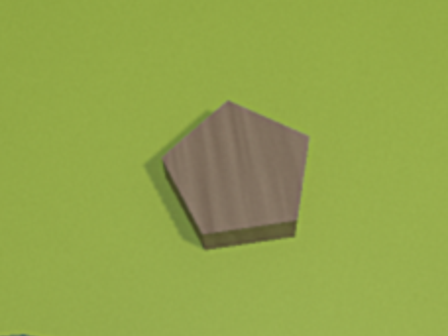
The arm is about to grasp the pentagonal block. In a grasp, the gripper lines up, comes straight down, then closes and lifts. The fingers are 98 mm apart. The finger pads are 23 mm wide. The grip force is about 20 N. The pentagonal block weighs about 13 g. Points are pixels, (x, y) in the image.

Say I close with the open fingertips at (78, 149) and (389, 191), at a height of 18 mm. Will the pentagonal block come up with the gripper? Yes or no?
No
